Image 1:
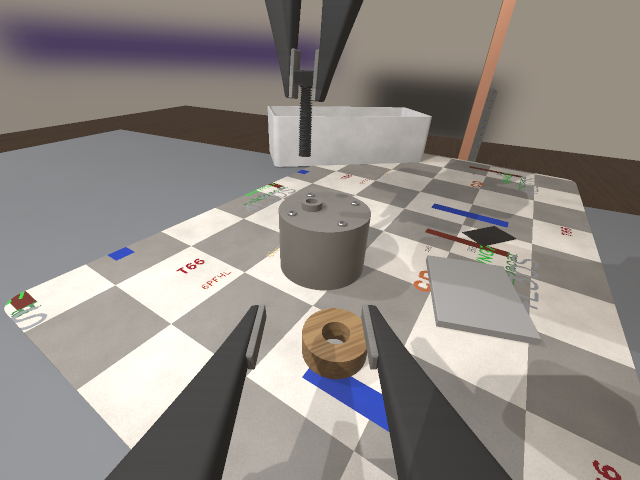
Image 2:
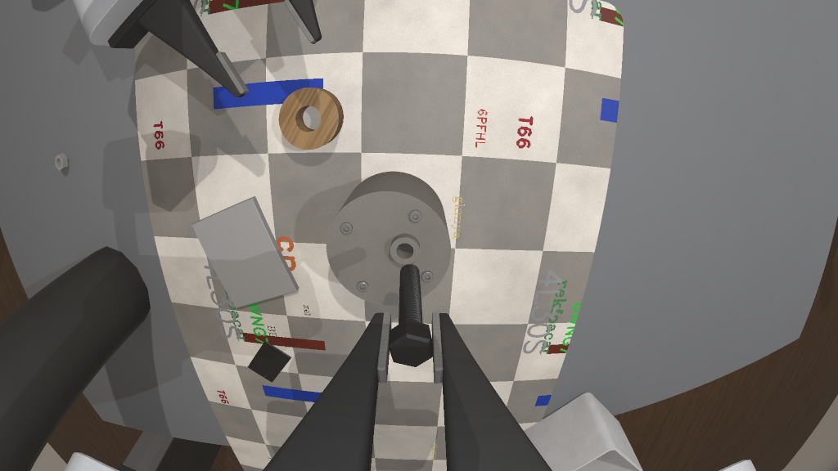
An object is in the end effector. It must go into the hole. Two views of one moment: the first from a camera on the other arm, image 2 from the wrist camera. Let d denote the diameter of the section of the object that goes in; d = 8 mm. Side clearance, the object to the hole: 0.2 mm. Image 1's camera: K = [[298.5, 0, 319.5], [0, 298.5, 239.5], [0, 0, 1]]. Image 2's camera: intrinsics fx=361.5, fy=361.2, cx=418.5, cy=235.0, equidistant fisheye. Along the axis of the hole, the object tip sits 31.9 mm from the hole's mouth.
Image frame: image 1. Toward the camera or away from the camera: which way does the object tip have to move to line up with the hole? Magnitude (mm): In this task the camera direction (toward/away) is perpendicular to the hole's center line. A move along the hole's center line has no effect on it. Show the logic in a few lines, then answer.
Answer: Image 1: tip at (304, 155), hole at (312, 201)
Image 2: tip at (409, 271), hole at (404, 251)
Let g be the gap along the axis, d the offset away from image 1's camera, and s the offset to the right in image 1
s ≈ -5.4 mm
In image 1 it looks 27.9 mm out along the axis: 0.91 g + 0.41 d + 0.01 s = 27.9
In image 2 it looks 2.6 mm across the axis (right is positive): 0.6 d - 0.8 s = 2.6
Solving: g = 32.0 mm, d = -2.9 mm
Answer: Away, 2.9 mm

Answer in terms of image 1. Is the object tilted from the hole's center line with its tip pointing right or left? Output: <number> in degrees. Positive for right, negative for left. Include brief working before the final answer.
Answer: Tip at (304, 155)
30 mm back along its center line: (306, 103)
If it were straight, that would be at (305, 103)
The difference has a component of 0.4 px right
At about 1.74 px/mm, that's 0.4 / 1.74 = 0.2 mm
Its tail end leans asin(0.2 / 30) = 0° that way
Answer: 0

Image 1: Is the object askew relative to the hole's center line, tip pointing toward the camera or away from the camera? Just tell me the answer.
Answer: Toward

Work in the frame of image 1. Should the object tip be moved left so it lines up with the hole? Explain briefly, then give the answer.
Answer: Tip at (304, 155), hole at (312, 201)
Gap along the axis ≈ 31.9 mm
Pushed straight in, it lands at (304, 202)
Its miss has a component of 8.0 px left
Scale that way ≈ 1.46 px/mm
Offset = 8.0 / 1.46 = 5.5 mm
Answer: No
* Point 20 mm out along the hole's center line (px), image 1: (312, 173)
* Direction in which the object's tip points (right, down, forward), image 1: [-0.05, 0.88, 0.46]
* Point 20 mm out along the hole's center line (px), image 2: (403, 270)
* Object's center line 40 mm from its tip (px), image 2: (411, 339)
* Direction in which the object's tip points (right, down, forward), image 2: [-0.03, -0.43, 0.90]
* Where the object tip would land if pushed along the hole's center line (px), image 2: (411, 241)

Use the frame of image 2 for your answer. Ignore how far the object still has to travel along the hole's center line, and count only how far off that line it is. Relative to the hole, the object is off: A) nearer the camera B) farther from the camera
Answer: A

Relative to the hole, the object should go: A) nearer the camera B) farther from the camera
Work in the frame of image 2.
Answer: B

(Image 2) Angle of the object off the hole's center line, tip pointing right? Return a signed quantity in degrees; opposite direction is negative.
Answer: -2

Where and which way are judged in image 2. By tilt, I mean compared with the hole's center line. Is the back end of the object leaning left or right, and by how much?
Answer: Right, 2°
